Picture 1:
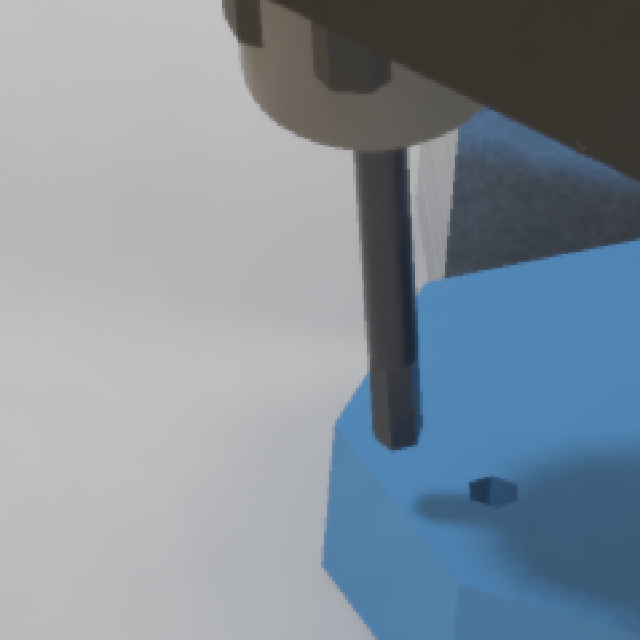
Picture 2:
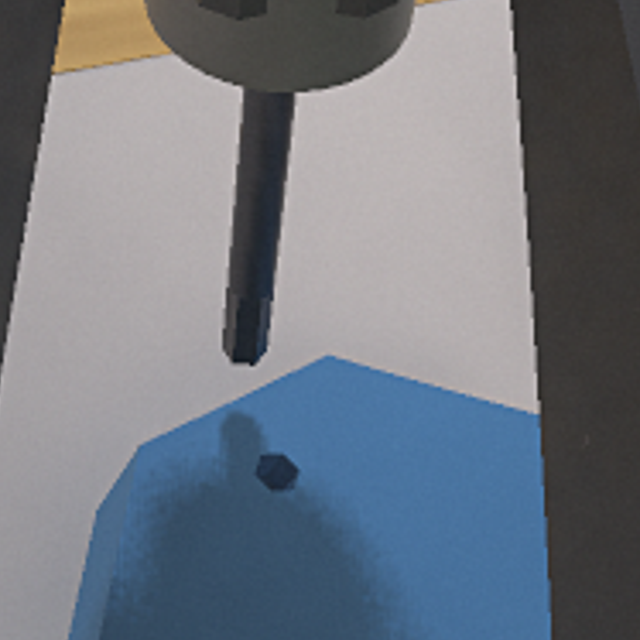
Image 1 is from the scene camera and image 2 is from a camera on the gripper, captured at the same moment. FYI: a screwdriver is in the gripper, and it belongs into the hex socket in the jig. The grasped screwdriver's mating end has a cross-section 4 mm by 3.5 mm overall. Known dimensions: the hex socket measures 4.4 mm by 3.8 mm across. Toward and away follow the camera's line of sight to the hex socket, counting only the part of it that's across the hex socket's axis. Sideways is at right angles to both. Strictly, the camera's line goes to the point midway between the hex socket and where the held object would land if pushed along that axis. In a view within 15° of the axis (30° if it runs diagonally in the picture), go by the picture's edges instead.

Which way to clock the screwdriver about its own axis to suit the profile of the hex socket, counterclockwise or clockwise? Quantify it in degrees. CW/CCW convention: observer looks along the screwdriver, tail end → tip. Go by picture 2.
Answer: Counterclockwise, 18 degrees

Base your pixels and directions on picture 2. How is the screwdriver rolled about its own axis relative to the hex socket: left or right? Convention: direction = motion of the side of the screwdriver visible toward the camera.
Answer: Left

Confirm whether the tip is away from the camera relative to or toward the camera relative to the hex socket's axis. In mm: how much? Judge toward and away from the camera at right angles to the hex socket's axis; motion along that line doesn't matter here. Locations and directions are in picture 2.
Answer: Away, 3 mm

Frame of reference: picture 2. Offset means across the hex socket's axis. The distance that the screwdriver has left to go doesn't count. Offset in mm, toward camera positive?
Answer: -3 mm

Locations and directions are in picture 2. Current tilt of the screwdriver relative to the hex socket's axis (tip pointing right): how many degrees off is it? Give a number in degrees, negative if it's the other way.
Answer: 16

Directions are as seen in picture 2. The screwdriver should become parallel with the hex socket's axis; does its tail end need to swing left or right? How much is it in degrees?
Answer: Right, 16 degrees

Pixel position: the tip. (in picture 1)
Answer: [398, 433]

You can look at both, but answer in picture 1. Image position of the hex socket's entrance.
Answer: [493, 491]

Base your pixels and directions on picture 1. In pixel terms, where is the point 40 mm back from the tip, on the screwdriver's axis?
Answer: [376, 78]

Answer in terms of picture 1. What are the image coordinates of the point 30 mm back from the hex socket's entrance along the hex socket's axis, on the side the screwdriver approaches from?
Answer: [528, 172]

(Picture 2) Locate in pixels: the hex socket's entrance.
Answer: [277, 472]

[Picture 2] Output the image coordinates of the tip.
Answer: [244, 350]

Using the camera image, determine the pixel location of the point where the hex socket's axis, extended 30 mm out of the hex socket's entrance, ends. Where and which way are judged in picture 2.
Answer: [412, 299]

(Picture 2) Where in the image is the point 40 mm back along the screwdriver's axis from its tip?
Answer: [276, 24]

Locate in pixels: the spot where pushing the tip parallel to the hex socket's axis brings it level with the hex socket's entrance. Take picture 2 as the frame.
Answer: [214, 394]

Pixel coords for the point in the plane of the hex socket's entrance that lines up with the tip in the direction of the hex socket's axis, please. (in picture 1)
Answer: [390, 518]
